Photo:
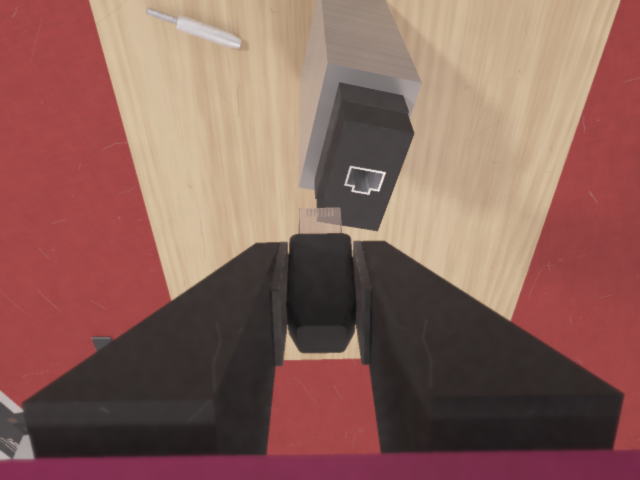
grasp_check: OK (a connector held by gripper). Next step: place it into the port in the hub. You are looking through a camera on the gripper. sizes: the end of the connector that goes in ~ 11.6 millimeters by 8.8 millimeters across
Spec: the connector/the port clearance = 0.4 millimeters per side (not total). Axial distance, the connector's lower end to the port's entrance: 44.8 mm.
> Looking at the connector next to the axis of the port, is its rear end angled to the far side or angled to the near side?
Far side
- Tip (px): (319, 216)
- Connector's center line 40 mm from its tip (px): (321, 328)

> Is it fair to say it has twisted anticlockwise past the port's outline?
Yes

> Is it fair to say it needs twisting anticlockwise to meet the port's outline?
No
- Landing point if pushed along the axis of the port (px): (316, 139)

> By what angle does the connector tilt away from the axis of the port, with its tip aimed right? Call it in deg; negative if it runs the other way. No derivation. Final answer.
1

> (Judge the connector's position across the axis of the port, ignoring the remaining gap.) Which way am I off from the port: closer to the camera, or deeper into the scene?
Closer to the camera.

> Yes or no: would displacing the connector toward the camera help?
No
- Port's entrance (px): (364, 178)
